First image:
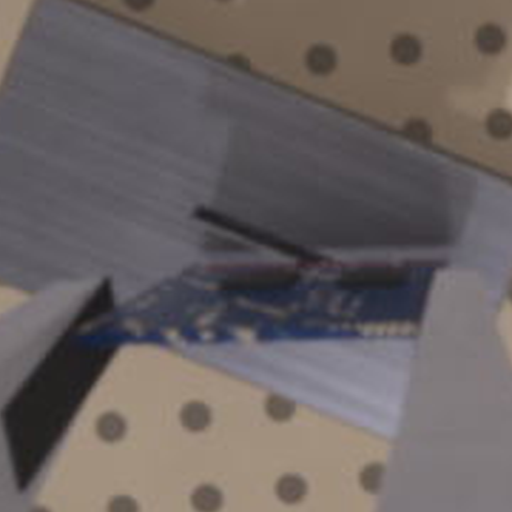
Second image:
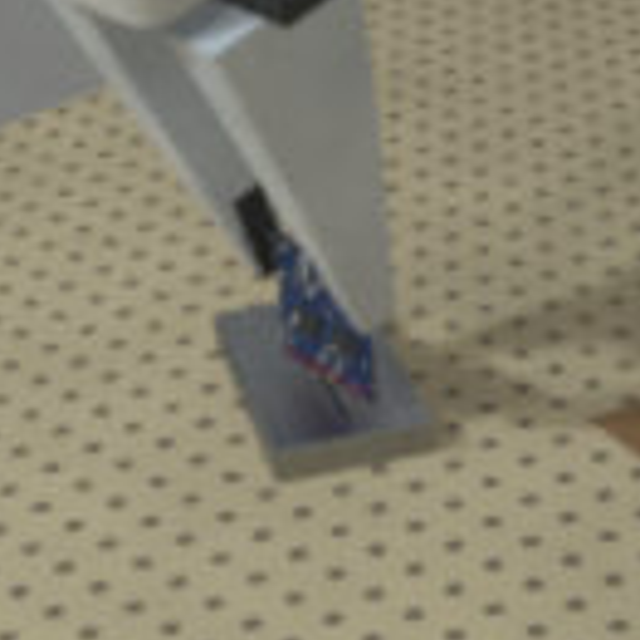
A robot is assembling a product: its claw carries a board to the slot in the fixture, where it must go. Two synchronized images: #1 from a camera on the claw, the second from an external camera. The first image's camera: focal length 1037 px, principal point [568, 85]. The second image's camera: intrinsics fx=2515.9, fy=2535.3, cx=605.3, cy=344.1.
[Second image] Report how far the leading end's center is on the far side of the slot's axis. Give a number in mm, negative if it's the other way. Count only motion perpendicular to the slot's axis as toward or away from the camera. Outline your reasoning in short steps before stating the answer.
The second image: leading end at [330, 378], slot at [328, 385]
The first image: leading end at [320, 267], slot at [315, 261]
Let g be the gap along the axis, d the offset away from the second image's camera, and s the offset to the right in the second image
s ≈ 0.5 mm
In the second image it looks 1.8 mm out along the axis: 0.87 g + 0.48 d = 1.8
In the first image it looks 1.0 mm across the axis (down is positive): -0.97 d - 0.26 s = 1.0
Solving: g = 2.7 mm, d = -1.2 mm
Answer: -1.2

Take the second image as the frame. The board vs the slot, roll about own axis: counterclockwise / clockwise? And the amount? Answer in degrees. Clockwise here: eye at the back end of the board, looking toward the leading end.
24° counterclockwise
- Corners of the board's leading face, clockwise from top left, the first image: [189, 265], [450, 257], [450, 269], [189, 276]
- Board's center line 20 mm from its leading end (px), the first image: [282, 302]
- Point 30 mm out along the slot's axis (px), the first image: [254, 316]
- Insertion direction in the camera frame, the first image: [-0.02, -0.03, 1.00]
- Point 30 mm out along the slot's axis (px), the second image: [318, 276]
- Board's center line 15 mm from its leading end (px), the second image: [324, 323]
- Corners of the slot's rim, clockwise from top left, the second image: [309, 353], [316, 352], [349, 418], [341, 420]
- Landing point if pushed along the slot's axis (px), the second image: [330, 387]
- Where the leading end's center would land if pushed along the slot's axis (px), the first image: [324, 263]

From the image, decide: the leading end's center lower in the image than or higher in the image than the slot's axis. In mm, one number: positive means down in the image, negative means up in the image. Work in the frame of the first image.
+0.2
